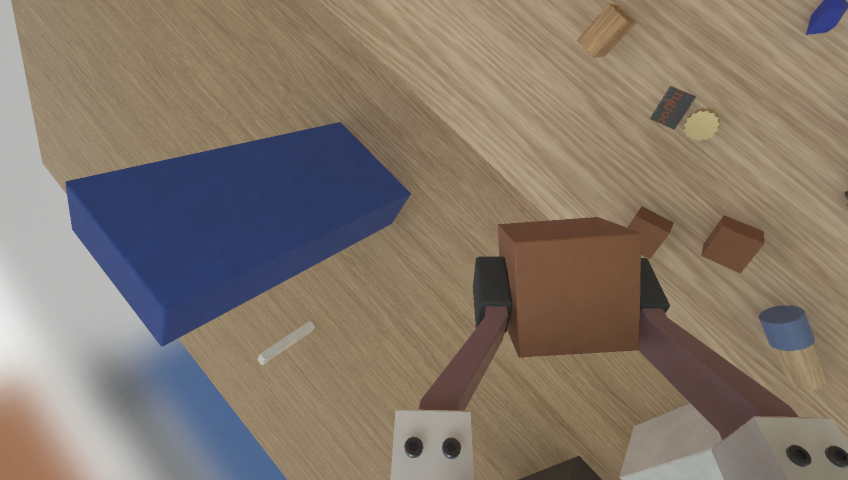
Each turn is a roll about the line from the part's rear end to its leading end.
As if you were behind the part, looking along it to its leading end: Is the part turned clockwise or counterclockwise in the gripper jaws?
counterclockwise
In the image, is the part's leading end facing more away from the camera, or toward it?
away
